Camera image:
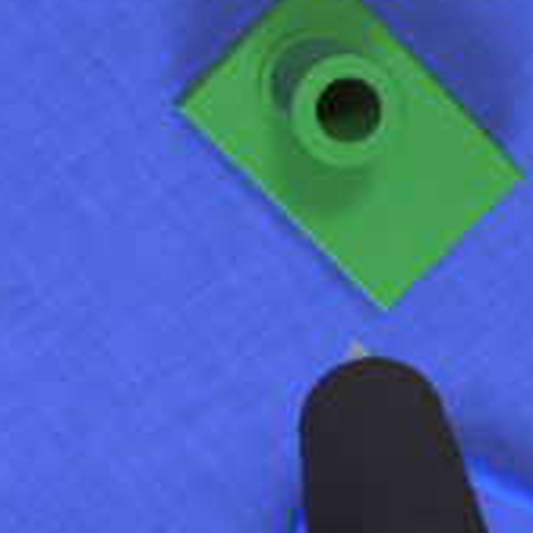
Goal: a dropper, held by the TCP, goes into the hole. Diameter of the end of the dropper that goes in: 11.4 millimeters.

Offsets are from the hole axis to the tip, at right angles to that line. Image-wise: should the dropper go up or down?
Up
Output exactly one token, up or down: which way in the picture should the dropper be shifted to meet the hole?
up
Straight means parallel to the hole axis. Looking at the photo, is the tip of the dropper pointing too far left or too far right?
It's pointing too far right.
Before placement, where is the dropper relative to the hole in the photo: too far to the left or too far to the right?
It's too far to the left.
